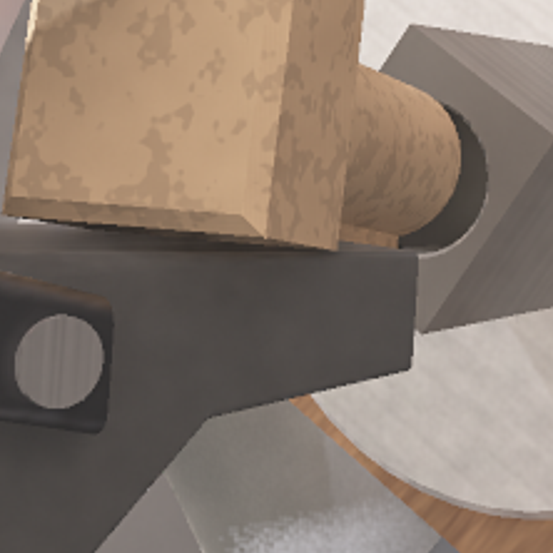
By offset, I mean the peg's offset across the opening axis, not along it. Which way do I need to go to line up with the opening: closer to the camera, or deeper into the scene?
Deeper into the scene.
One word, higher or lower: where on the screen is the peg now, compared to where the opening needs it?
higher
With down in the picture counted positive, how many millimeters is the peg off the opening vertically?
-1.3 mm
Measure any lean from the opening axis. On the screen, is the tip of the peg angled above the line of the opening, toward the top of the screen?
No
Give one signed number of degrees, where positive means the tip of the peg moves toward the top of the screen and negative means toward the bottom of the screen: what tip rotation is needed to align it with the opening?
7
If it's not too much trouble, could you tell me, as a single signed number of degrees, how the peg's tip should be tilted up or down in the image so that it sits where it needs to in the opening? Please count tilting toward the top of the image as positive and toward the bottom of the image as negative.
+7°
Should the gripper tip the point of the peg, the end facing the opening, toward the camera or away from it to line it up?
Toward the camera
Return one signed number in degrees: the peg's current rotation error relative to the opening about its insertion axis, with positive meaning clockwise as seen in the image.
-33
